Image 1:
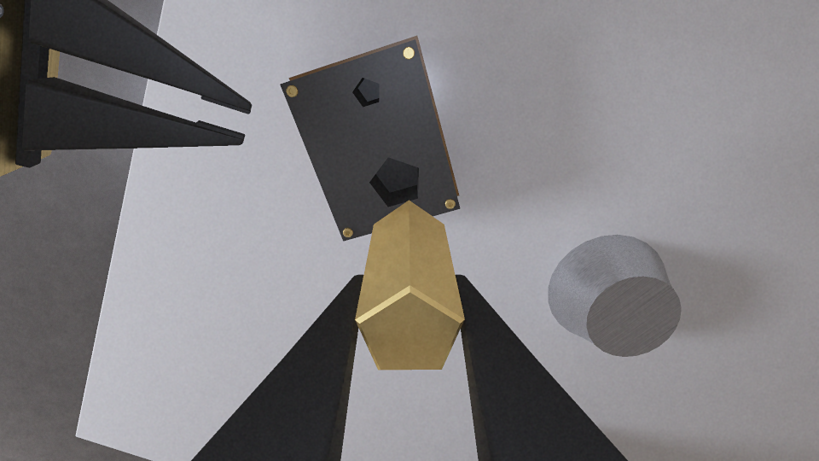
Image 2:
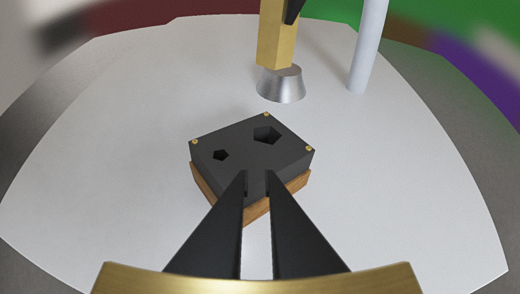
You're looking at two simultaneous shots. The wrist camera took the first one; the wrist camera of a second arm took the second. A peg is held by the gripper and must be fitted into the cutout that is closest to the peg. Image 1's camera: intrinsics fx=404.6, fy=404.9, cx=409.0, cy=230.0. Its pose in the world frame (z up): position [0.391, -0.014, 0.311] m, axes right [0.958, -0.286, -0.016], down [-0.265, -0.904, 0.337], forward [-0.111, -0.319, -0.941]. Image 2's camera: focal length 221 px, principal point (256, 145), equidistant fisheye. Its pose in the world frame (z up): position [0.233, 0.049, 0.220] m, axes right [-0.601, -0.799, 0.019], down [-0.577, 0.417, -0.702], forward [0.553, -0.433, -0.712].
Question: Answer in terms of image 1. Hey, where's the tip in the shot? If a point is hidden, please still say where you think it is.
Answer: (408, 233)
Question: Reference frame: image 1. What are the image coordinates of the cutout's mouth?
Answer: (396, 183)
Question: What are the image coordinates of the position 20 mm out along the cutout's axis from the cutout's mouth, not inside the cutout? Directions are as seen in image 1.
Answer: (395, 193)
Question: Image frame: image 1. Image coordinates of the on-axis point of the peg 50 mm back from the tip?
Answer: (409, 293)
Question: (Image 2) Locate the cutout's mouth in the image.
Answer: (266, 134)
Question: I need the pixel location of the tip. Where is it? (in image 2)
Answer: (272, 63)
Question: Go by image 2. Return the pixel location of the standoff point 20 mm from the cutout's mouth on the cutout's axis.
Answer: (268, 119)
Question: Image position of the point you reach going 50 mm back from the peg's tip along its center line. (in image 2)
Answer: (279, 9)
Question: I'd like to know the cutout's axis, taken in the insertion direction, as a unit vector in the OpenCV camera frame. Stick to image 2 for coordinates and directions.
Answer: [-0.08, 0.73, 0.68]
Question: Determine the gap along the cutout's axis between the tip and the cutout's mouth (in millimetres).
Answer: 76.7 mm
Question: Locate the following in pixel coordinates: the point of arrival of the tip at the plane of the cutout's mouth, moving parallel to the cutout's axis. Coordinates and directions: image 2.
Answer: (264, 130)
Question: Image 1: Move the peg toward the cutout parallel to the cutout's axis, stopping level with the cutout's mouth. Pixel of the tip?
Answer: (408, 183)
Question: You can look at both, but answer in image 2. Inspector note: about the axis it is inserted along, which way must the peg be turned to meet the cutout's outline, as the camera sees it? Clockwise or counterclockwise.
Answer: counterclockwise
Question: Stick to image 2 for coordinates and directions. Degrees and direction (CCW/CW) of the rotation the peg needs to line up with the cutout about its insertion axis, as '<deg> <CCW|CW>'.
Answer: 17 CCW
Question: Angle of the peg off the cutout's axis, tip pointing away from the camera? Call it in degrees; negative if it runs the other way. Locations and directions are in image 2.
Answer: 0
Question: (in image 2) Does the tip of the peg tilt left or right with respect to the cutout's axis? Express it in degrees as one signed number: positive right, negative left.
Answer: 0
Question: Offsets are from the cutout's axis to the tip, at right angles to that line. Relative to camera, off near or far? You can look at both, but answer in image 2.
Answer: Far
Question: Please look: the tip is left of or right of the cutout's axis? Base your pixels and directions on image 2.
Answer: Left
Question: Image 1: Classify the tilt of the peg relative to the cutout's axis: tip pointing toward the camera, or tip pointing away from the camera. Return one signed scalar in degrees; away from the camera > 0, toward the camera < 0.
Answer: 0
